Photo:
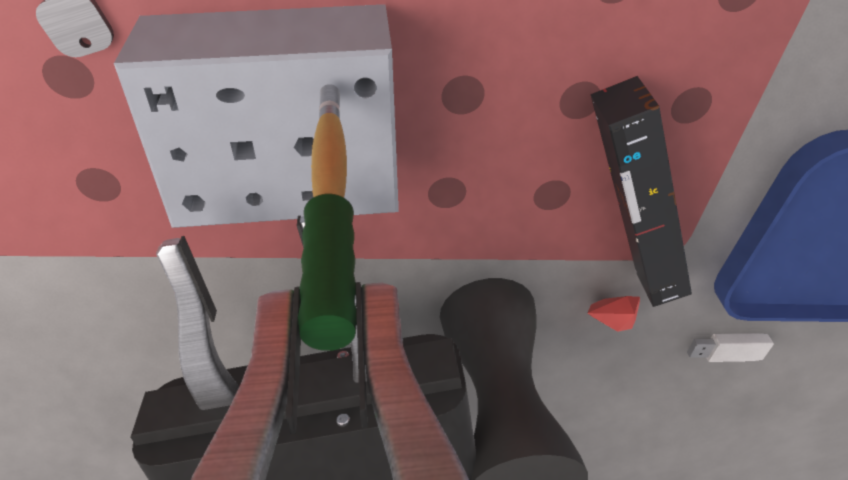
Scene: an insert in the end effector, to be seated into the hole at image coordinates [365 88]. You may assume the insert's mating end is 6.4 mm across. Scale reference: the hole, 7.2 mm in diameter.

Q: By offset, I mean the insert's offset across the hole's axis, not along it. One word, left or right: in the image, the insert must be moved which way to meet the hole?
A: right
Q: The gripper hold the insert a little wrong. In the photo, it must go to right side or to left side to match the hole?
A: Right side
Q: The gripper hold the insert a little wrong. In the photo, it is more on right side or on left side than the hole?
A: Left side
